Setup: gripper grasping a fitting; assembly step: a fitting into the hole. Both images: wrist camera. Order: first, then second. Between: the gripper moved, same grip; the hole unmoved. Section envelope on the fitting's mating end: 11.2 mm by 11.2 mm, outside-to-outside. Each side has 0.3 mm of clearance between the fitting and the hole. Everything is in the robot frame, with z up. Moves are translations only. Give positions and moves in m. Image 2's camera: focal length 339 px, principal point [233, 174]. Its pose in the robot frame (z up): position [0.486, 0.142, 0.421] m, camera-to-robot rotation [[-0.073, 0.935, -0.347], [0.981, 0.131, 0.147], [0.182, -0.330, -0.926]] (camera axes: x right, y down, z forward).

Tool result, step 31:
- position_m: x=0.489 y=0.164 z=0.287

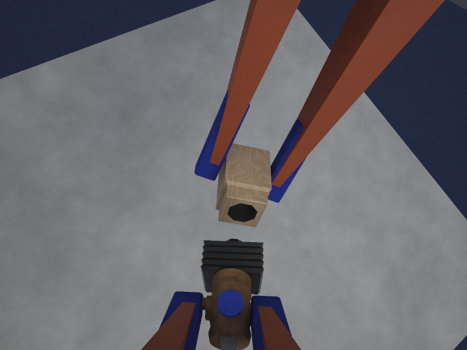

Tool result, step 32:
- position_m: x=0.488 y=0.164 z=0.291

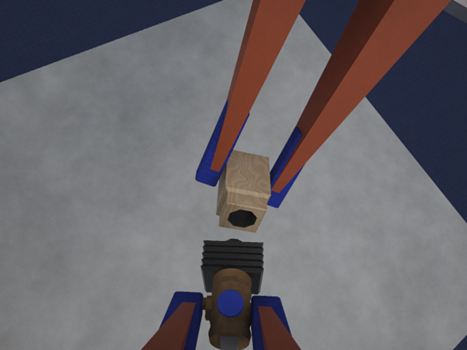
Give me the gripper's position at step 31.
x=0.489 y=0.164 z=0.287

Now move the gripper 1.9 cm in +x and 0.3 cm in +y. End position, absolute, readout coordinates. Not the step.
x=0.507 y=0.167 z=0.291
